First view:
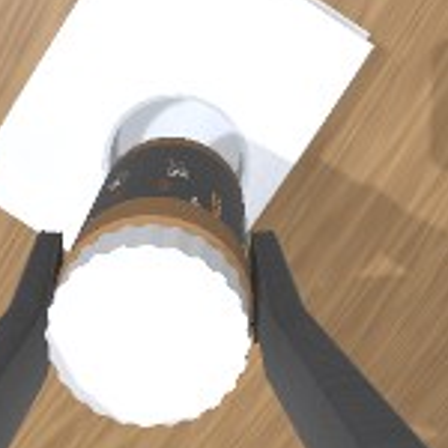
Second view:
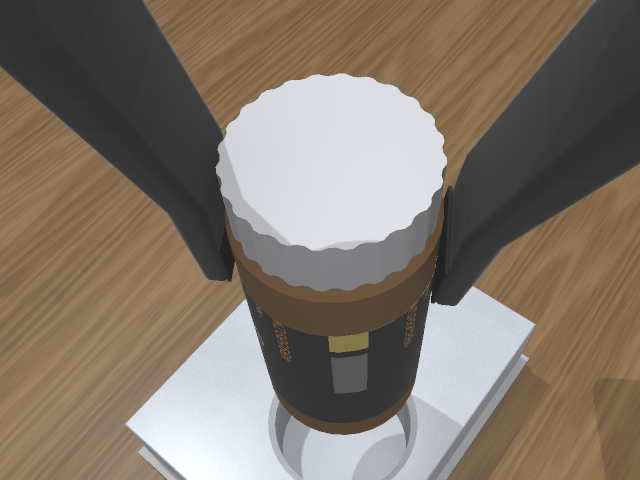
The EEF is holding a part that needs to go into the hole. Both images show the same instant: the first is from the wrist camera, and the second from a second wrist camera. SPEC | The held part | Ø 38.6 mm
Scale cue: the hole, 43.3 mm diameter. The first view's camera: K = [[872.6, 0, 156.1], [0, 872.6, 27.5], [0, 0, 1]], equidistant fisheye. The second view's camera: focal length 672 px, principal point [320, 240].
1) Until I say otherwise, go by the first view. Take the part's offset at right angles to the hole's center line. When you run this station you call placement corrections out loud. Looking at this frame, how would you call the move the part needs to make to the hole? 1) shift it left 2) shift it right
1
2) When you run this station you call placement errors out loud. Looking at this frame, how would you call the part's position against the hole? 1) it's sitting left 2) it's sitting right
2
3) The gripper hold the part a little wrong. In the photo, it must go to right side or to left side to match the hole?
Left side
